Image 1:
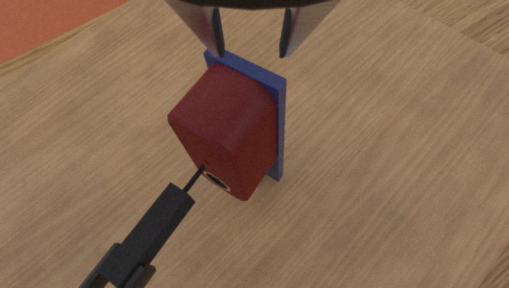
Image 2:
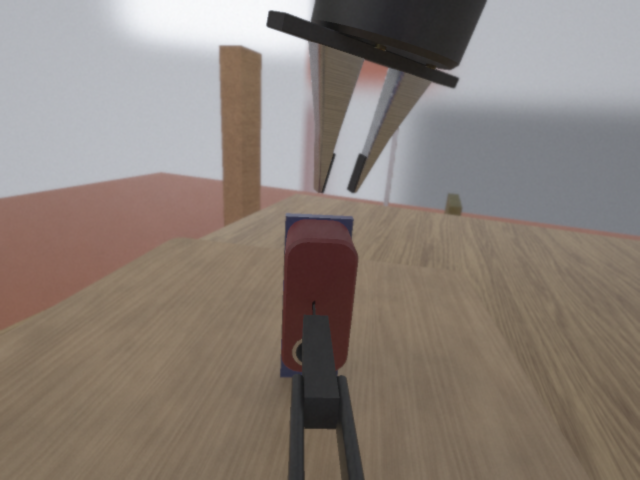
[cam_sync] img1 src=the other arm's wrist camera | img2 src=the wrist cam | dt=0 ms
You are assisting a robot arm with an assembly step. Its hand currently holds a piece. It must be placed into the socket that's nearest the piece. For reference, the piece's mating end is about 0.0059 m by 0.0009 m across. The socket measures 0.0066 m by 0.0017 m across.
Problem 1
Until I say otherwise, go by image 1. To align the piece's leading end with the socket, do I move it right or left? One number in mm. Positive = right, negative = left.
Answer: 0.0

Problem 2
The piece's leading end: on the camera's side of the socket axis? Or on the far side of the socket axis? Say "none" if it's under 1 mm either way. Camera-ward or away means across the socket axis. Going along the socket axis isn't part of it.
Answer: none
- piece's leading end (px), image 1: (203, 166)
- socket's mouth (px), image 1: (206, 162)
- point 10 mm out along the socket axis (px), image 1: (194, 178)
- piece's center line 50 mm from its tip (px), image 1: (136, 252)
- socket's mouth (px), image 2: (313, 306)
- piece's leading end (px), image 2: (313, 308)
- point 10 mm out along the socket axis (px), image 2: (314, 316)
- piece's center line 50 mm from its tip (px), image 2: (318, 382)
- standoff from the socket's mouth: 2.4 mm
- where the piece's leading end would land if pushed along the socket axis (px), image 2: (313, 306)
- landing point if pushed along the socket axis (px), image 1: (206, 162)
